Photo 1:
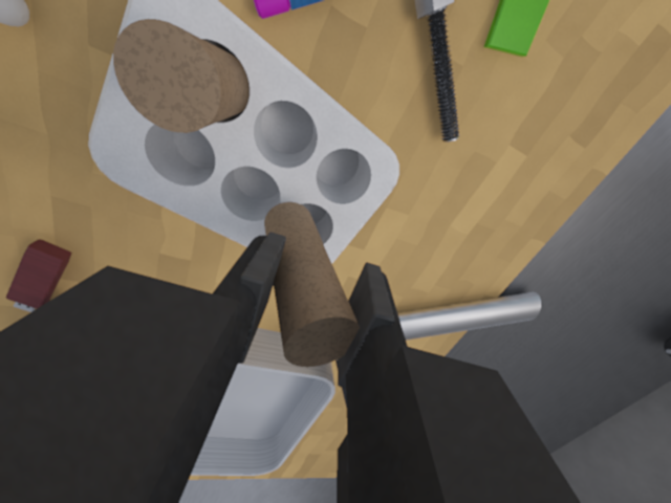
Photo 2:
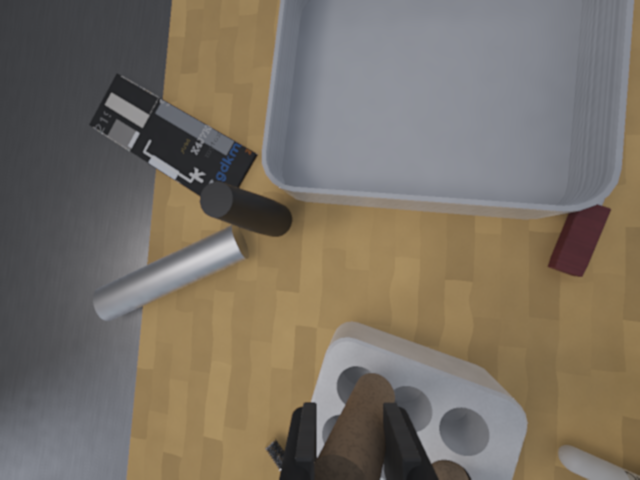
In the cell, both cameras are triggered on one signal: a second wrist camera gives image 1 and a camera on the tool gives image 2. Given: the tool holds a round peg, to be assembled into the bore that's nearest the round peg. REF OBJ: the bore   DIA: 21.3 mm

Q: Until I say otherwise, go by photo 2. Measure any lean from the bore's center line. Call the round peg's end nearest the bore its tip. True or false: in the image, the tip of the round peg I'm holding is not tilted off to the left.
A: True
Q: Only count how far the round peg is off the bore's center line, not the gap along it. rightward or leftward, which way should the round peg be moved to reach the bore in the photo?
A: leftward
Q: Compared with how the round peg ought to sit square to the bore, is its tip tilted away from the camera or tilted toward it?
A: Away from the camera
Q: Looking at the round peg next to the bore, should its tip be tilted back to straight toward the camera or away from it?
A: Its tip should be tilted back toward the camera.
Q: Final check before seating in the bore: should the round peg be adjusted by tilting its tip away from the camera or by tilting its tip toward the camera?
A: It should be adjusted by tilting its tip 2° toward the camera.
